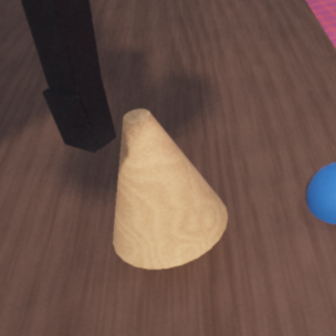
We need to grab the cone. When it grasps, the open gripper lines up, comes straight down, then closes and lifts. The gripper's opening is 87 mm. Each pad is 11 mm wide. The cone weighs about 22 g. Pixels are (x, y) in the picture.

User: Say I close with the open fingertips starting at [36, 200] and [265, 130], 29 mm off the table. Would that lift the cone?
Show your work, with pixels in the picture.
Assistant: Way in: clear.
The fingers overlap it by 24 mm from their tips.
Width at the pads: 25 mm
Once gripped, the pads press on it about 20° from head-on.
Weight: about 22 g
Center of mass: [161, 195], 3 mm horizontally from the middle of where it's gripped
The pads can hold that.
Answer: Yes
